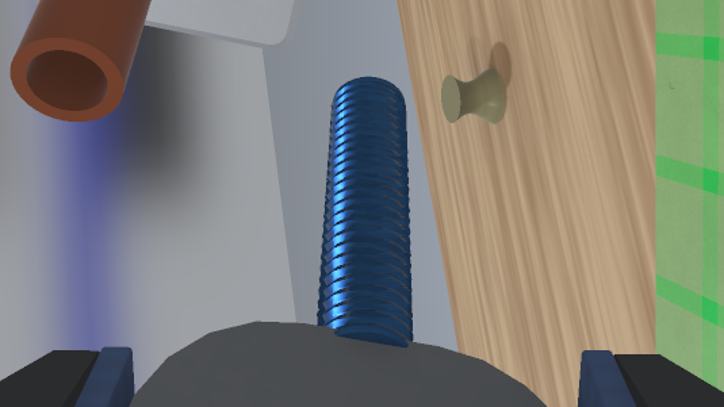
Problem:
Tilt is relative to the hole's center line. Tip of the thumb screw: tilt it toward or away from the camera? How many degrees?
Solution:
Toward, 2°
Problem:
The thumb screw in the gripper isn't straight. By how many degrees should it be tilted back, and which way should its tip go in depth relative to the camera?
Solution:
2°, tip toward the camera
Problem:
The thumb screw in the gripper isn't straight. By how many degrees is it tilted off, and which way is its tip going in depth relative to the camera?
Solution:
2°, tip away from the camera
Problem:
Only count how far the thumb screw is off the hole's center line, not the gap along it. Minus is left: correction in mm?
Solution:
-23.4 mm
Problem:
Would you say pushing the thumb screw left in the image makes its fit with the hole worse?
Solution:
No
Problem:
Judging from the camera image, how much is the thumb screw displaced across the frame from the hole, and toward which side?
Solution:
23.4 mm toward the right
